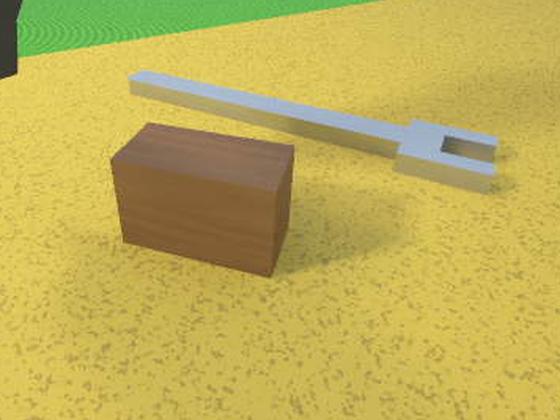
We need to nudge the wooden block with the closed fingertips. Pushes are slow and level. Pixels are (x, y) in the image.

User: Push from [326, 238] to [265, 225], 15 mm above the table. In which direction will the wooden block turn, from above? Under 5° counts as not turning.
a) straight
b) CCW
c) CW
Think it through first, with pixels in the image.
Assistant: In the image, it goes mostly left.
The center of mass is at [206, 195]. Projected to the push's height, it's at [206, 214].
The push's line passes through the center of mass.
Pushing left, through the center of mass, slides it with almost no turn.
Answer: a
